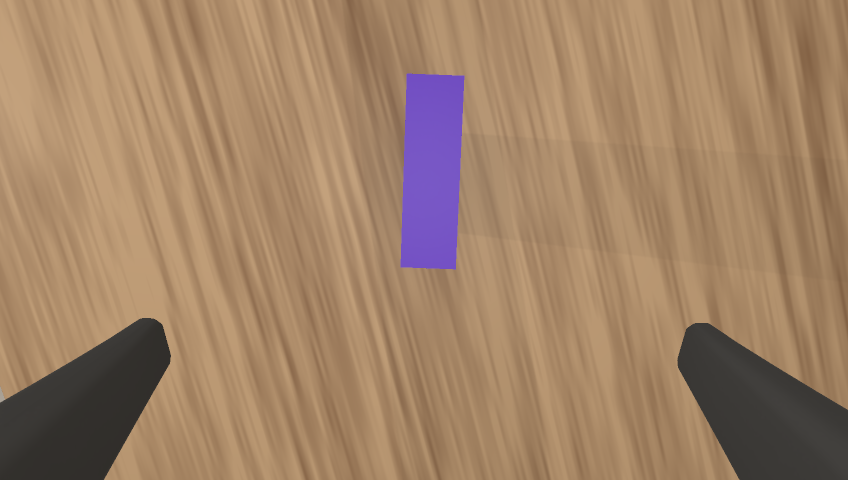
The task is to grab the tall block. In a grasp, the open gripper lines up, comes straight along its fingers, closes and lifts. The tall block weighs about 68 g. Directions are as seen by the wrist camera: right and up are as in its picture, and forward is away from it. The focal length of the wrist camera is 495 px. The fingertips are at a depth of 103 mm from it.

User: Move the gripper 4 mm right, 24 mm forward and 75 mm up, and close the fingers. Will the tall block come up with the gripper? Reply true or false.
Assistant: false
